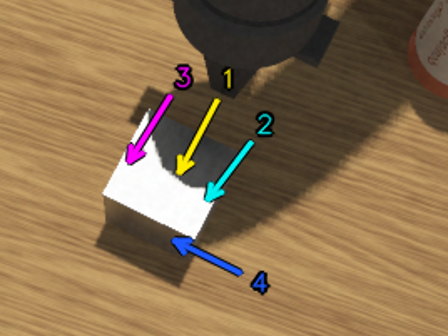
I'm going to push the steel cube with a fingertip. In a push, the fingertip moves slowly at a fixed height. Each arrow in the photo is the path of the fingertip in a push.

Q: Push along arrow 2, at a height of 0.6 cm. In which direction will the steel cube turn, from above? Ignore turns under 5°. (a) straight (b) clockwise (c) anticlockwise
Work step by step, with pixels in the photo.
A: The push goes from (250, 142) to (208, 198).
In the photo, it goes mostly down.
The center of mass is at (169, 188). Projected to the push's height, it's at (167, 199).
The push's line passes right of the center of mass.
Pushing down, right of the center of mass, turns it clockwise.
Answer: b
